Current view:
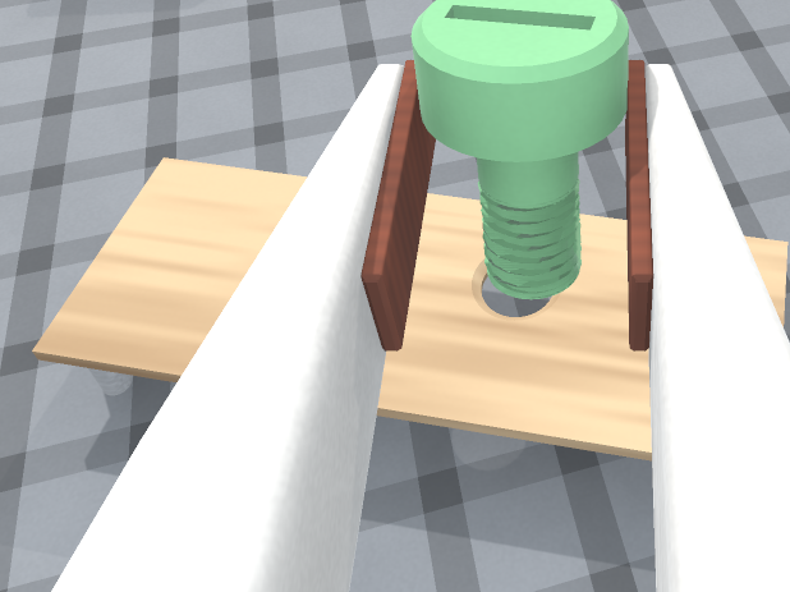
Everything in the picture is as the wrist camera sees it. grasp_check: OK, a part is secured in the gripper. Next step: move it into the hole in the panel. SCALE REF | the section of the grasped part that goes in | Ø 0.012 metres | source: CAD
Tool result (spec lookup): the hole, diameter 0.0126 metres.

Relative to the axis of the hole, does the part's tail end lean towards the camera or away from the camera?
away

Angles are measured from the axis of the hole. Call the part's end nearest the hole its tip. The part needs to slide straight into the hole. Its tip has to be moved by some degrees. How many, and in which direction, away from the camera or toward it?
11 degrees, away from the camera.

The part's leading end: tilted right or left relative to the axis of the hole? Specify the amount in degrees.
1 degree left

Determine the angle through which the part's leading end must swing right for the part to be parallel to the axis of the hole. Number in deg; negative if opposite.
+1

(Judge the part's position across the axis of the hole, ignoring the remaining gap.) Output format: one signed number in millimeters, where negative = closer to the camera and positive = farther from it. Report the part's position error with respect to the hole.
-27.4

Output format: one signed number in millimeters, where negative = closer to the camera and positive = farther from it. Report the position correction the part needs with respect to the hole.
27.4

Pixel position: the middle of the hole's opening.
x=517, y=281

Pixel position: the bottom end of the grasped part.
x=534, y=268

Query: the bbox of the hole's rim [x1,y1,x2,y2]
[480, 252, 554, 312]

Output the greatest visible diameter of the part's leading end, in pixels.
93

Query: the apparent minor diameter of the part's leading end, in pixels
62

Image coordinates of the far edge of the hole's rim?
x=515, y=252

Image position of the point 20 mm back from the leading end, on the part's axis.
x=526, y=135

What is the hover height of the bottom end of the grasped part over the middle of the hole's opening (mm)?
39.5

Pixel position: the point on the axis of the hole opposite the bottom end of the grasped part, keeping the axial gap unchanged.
x=501, y=116

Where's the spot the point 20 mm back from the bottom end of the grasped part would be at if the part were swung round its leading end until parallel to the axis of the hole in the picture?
x=525, y=157

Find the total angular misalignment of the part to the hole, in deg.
11
